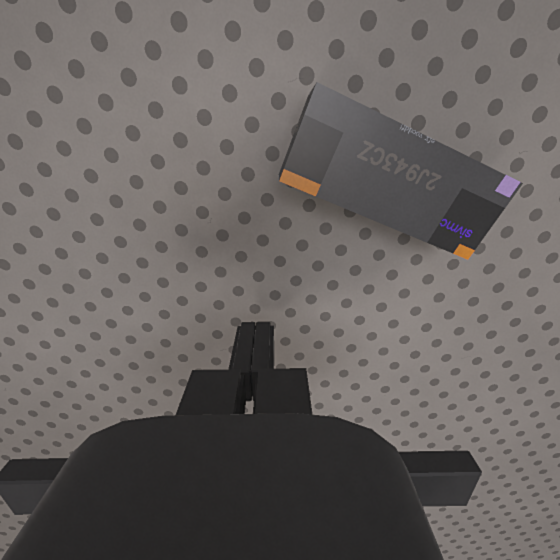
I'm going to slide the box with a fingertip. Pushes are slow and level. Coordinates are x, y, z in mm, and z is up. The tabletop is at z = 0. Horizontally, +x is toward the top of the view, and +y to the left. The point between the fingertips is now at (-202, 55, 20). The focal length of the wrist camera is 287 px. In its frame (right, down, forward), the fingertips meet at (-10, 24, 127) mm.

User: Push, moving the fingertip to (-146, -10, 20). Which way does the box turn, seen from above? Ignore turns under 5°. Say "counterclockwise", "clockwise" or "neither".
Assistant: counterclockwise

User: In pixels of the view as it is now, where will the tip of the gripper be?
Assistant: (432, 205)

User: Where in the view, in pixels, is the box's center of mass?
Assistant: (388, 178)

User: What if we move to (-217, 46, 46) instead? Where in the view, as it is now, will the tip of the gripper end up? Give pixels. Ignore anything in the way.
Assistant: (277, 408)
